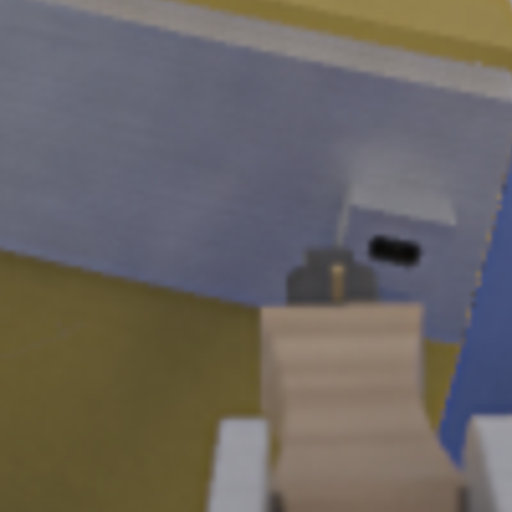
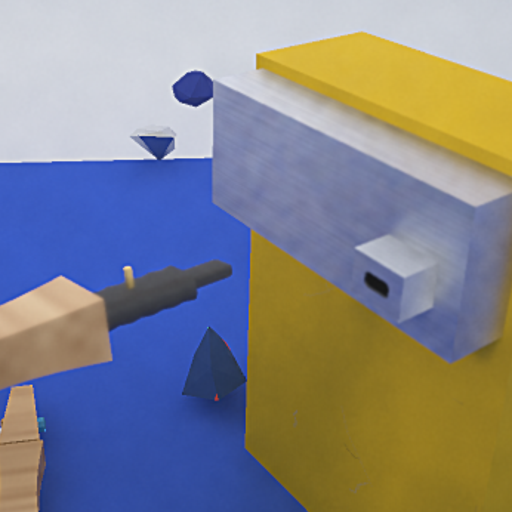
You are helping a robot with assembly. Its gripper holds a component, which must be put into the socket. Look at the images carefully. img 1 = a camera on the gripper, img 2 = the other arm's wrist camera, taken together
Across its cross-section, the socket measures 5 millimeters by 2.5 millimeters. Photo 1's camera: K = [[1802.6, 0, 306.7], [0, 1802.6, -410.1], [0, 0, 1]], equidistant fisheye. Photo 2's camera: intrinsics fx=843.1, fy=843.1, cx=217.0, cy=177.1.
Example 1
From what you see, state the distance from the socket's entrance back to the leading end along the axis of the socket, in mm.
23.5 mm
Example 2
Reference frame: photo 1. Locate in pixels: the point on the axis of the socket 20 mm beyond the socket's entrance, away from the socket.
(404, 328)
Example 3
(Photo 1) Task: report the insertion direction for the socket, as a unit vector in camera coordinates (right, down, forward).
[0.00, 0.00, 1.00]
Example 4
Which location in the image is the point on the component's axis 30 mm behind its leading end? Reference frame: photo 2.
(39, 333)
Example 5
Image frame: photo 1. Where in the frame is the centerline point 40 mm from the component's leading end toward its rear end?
(354, 450)
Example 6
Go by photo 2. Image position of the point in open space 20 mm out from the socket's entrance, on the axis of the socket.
(278, 326)
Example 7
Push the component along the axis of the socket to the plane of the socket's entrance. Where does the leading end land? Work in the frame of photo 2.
(341, 224)
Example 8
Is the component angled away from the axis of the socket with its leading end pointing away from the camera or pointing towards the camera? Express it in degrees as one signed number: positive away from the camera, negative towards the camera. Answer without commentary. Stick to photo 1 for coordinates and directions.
1
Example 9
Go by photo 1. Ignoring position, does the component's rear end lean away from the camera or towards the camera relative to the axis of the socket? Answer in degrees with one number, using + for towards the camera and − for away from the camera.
1
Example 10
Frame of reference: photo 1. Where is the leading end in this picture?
(327, 256)
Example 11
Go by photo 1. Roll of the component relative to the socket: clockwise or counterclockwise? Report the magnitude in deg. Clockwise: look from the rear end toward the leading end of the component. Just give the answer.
Counterclockwise, 12 degrees
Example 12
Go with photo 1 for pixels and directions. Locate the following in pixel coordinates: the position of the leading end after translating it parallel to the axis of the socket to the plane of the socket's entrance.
(325, 173)
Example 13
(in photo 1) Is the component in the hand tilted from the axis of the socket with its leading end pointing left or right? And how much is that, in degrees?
Left, 2 degrees
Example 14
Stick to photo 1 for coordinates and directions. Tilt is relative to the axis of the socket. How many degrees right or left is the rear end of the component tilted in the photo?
2° right.
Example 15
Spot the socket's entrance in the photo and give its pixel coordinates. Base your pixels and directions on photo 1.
(394, 252)
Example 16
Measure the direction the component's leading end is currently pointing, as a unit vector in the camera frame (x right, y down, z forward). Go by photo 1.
[-0.03, 0.02, 1.00]
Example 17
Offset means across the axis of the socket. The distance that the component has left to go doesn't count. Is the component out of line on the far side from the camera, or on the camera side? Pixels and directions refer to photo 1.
On the camera side, 9.3 mm.
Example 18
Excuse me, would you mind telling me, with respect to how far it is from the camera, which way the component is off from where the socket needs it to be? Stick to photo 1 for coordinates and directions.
Too near the camera
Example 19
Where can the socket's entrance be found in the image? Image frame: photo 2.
(376, 284)
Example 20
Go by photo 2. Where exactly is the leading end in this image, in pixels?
(224, 267)
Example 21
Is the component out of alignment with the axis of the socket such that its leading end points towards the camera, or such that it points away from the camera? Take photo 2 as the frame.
Away
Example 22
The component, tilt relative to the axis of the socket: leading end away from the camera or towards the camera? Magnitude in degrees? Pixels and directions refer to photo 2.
Away, 2 degrees
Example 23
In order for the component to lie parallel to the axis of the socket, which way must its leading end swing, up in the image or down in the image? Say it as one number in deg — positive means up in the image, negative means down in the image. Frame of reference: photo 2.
0
